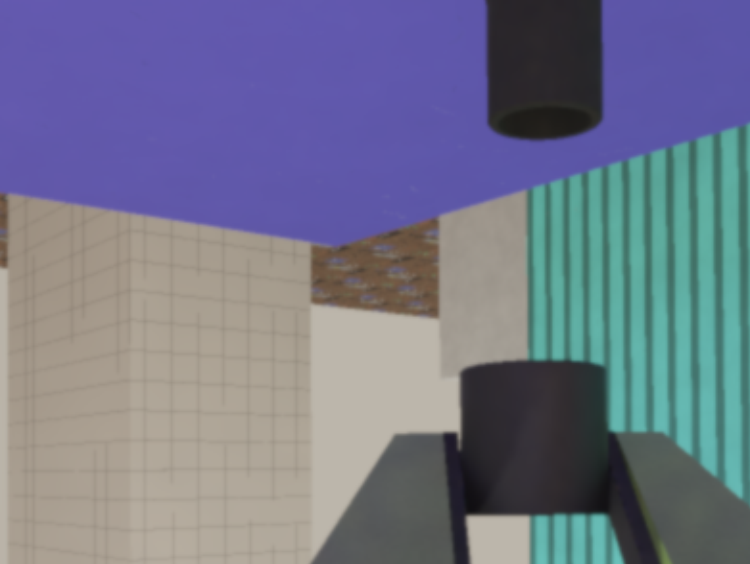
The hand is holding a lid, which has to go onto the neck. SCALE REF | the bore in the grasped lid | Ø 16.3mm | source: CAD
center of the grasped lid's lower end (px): (532, 369)
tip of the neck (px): (544, 123)
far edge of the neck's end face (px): (544, 141)
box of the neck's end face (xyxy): [487, 102, 603, 141]
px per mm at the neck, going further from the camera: 2.4
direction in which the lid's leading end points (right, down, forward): [-0.01, -1.00, 0.06]
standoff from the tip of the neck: 33.7 mm
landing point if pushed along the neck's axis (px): (530, 117)
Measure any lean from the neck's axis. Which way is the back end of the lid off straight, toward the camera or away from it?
Toward the camera, by 2°.
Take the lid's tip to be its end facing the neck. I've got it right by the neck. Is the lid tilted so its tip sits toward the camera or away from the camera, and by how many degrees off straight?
Tip away from the camera, 2°
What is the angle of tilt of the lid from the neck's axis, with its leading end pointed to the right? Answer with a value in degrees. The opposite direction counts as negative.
0
